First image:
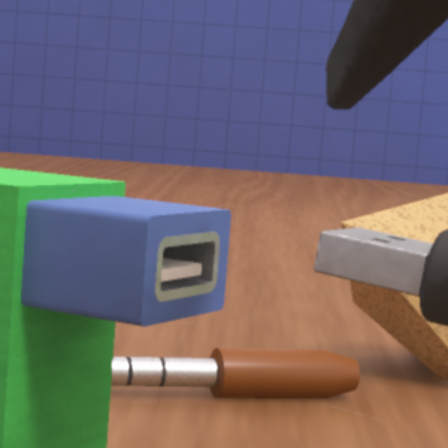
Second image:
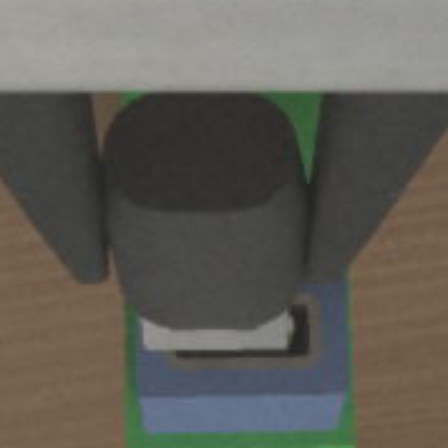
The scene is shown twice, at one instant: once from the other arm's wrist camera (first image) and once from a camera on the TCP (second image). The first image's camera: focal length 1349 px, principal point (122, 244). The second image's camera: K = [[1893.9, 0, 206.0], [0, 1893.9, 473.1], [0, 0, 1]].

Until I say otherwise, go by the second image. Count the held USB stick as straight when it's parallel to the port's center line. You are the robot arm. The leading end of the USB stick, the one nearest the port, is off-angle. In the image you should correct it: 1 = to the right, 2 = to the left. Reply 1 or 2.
2

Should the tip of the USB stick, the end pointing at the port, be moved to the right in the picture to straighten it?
No

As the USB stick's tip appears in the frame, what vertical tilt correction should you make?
Tip tilted up

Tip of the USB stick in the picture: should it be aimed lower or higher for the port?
higher

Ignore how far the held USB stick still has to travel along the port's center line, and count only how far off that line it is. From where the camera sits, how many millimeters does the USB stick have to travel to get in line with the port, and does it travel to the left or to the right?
3 mm, to the right

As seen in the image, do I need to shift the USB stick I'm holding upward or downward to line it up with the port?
upward
